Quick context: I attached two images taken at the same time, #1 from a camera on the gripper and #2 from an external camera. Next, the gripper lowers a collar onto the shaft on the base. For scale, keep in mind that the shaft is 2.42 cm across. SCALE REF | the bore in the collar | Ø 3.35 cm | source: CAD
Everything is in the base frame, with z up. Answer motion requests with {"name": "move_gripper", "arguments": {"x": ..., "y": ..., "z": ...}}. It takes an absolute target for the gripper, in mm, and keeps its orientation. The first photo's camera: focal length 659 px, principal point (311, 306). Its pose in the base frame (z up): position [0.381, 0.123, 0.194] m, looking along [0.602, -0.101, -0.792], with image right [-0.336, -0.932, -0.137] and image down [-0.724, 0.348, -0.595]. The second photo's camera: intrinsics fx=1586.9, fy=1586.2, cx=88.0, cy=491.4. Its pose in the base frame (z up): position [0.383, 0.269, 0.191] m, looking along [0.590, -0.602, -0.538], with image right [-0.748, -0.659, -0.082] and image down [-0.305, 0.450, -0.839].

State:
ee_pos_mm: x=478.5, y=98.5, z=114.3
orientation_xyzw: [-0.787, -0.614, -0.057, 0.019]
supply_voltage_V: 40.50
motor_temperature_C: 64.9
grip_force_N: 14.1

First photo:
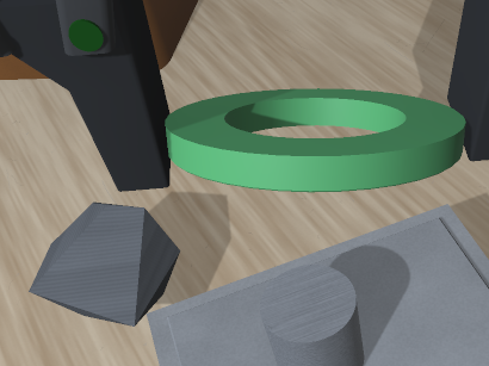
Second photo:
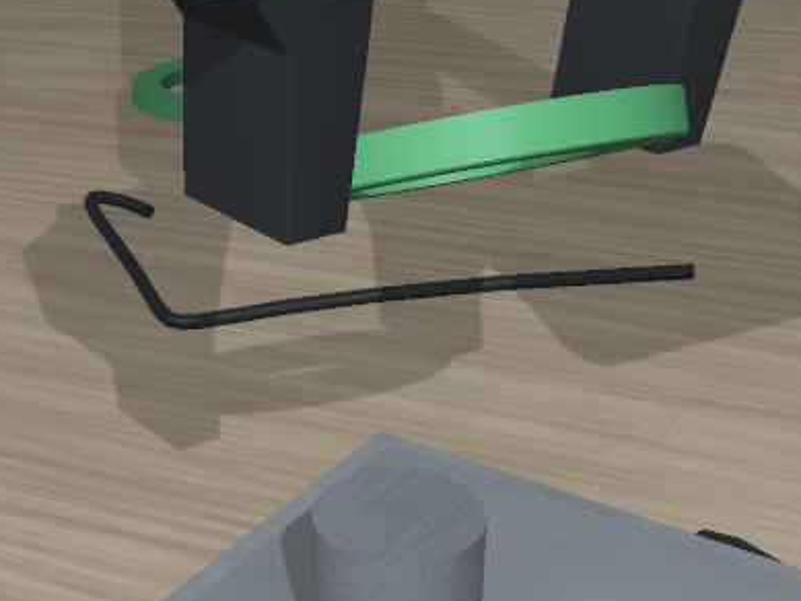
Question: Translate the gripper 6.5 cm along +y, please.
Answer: {"name": "move_gripper", "arguments": {"x": 478.5, "y": 163.5, "z": 114.3}}
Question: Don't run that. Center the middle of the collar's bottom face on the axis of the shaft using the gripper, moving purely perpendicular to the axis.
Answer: {"name": "move_gripper", "arguments": {"x": 481.3, "y": 106.3, "z": 114.3}}
